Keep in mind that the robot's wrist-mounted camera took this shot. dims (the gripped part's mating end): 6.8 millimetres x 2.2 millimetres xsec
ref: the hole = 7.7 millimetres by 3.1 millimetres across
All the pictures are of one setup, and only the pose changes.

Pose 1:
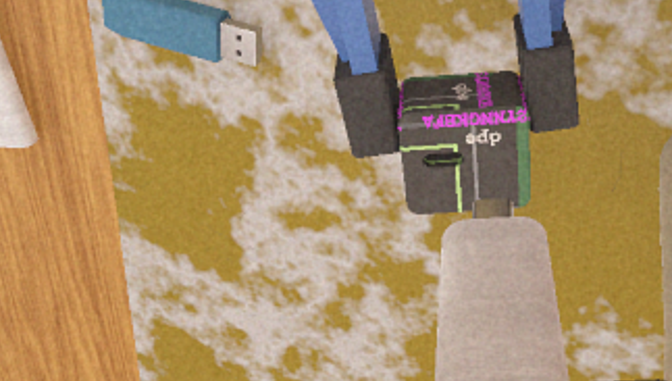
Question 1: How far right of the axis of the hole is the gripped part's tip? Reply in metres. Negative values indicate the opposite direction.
0.0080
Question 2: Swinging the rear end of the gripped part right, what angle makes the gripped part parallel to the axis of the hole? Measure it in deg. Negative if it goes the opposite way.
2
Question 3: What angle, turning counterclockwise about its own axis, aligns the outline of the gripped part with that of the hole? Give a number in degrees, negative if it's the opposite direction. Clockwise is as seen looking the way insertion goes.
0
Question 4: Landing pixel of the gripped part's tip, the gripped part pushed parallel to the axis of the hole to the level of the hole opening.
(483, 132)
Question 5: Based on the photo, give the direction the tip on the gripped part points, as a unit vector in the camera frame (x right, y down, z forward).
[-0.01, -0.42, 0.91]

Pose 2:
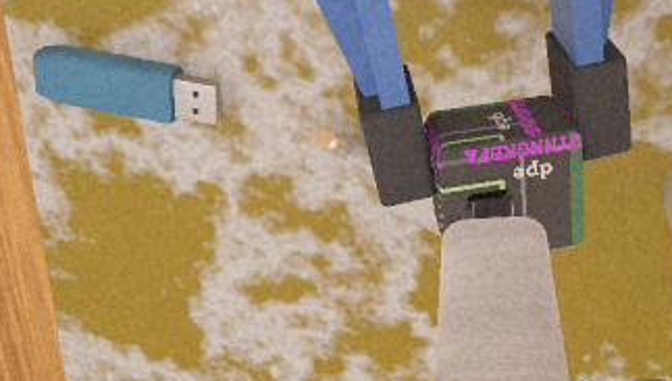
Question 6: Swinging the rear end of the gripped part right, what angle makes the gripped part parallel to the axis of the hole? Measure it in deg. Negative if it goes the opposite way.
9
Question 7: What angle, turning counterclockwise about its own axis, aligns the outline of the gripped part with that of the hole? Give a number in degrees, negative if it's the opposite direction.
1
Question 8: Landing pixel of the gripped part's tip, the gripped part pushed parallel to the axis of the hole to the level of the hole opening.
(488, 194)
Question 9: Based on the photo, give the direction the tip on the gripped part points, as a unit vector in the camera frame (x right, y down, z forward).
[-0.01, -0.42, 0.91]

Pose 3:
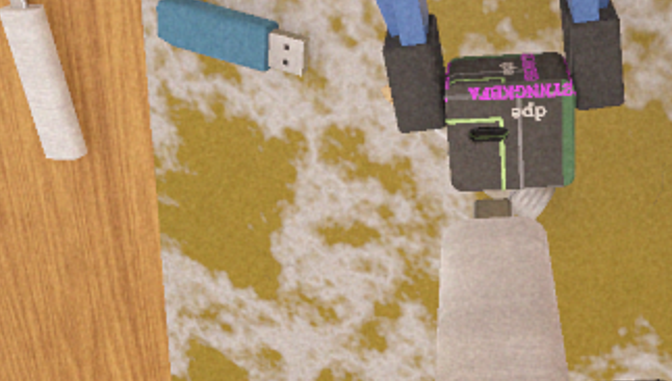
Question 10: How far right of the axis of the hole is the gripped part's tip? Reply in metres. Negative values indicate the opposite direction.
0.0000
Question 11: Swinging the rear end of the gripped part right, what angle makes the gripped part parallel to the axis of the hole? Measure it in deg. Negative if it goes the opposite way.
0
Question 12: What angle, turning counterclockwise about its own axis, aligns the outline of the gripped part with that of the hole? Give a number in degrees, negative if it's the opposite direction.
0
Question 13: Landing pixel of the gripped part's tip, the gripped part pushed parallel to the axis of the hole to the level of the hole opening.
(488, 135)
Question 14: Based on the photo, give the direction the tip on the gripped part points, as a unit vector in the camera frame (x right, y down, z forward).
[-0.01, -0.42, 0.91]

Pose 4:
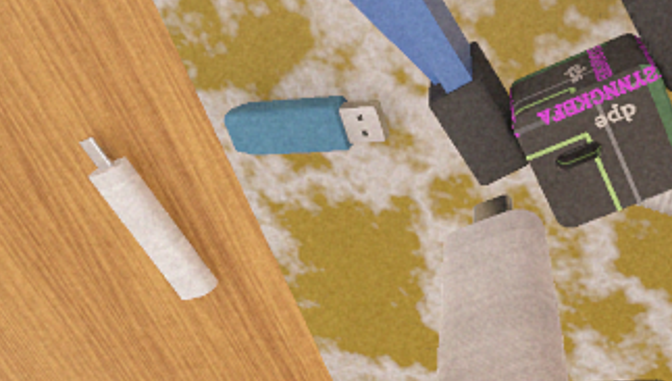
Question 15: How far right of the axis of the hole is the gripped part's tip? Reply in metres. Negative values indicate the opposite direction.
-0.0153
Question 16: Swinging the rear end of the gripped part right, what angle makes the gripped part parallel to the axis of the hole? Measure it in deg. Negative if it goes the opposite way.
0
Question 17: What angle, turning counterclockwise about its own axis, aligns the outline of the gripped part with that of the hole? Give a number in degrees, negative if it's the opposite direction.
2
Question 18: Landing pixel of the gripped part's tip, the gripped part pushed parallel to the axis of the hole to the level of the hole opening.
(492, 199)
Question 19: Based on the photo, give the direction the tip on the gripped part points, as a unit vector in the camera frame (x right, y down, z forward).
[-0.01, -0.42, 0.91]

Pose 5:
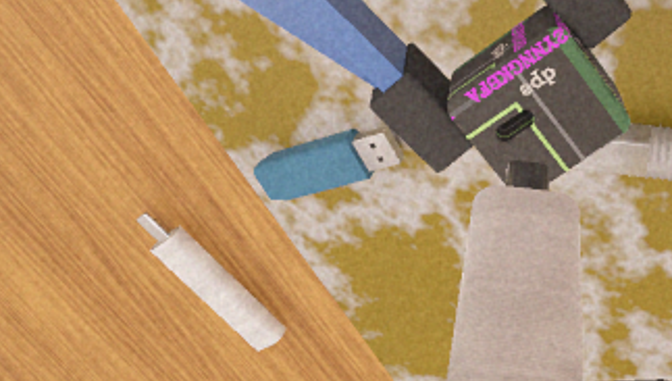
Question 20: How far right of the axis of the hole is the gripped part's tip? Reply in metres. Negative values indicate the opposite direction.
0.0016
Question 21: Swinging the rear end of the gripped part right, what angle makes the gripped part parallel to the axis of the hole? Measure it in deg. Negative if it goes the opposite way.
5
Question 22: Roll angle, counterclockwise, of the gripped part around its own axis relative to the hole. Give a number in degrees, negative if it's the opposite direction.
-42
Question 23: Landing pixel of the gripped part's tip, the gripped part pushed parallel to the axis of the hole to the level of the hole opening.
(525, 138)
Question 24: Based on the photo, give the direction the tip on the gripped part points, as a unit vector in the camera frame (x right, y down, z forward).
[0.08, -0.54, 0.84]

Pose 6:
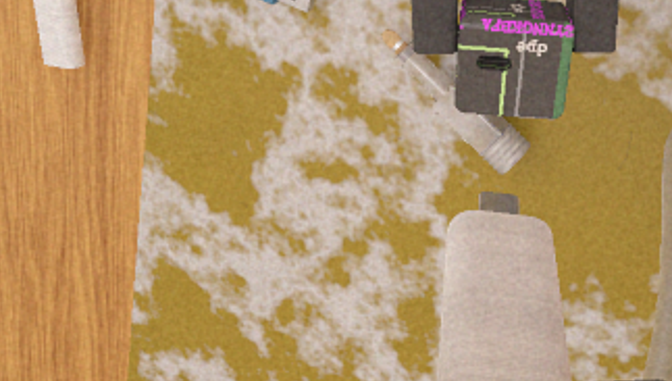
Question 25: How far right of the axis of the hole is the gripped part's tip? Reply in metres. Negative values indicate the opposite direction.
-0.0010
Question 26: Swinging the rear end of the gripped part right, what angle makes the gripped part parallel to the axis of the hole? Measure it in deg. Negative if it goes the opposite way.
1
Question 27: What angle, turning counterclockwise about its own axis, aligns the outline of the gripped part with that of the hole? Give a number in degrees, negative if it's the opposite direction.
3
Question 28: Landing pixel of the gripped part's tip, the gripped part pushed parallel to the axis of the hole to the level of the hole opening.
(490, 80)
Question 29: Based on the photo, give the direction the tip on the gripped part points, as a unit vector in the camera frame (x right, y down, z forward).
[0.00, -0.44, 0.90]
